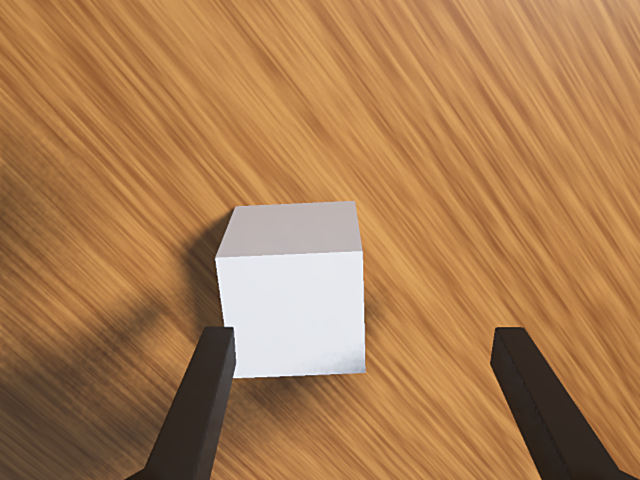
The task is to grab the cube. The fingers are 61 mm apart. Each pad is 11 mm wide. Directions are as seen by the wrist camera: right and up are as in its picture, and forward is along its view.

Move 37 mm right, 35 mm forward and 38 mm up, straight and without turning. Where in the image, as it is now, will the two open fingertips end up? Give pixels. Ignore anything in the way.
(376, 197) and (582, 197)

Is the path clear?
No

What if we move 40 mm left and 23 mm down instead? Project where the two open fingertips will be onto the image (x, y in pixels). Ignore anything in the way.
(64, 442) and (321, 443)
